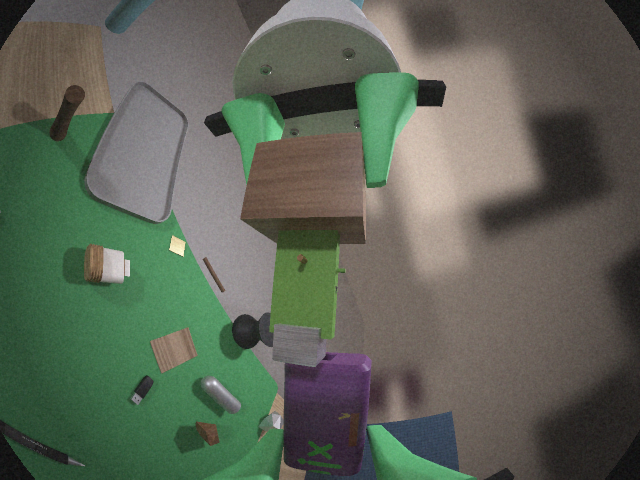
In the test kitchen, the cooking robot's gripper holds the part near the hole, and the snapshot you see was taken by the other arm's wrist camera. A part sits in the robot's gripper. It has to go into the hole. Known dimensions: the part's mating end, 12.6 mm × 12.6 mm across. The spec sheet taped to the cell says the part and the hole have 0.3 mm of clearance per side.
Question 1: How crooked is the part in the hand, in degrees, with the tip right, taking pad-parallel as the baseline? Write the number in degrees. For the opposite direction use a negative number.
-3

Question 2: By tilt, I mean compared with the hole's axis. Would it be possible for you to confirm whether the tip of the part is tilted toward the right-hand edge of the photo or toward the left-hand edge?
It is tilted toward the left-hand edge.

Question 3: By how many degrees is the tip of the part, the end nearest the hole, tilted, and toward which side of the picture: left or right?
2° to the left

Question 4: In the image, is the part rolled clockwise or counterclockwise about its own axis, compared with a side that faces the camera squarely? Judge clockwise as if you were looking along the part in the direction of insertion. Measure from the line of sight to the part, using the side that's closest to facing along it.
Clockwise

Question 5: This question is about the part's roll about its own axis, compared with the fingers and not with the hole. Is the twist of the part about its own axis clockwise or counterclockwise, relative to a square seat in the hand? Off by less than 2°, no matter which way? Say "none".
none

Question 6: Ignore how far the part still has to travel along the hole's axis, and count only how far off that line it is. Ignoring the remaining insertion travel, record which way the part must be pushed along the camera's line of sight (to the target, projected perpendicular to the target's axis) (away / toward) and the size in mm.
Away, 27.8 mm

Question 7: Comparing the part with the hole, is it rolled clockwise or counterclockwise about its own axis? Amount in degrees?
2° counterclockwise

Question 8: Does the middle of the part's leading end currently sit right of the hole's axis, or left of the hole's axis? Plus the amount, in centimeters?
0.59 cm left

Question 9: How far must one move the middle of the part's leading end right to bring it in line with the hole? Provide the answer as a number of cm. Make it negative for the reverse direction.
0.59

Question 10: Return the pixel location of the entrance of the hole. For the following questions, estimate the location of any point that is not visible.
[317, 355]

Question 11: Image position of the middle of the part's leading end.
[300, 359]

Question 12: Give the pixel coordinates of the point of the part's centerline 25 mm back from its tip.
[305, 277]

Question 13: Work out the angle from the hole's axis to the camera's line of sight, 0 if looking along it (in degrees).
79

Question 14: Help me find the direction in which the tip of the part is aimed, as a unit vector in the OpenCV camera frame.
[-0.07, 0.96, -0.26]

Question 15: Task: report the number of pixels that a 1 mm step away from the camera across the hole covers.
0.5

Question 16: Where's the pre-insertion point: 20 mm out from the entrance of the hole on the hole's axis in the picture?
[319, 309]

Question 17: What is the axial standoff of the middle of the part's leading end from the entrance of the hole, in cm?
0.43

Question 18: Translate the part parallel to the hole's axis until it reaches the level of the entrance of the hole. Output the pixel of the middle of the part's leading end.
[299, 372]

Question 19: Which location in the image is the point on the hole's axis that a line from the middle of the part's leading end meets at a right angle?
[318, 345]

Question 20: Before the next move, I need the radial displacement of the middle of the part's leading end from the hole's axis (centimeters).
2.85

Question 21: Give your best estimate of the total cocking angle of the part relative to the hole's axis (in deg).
3
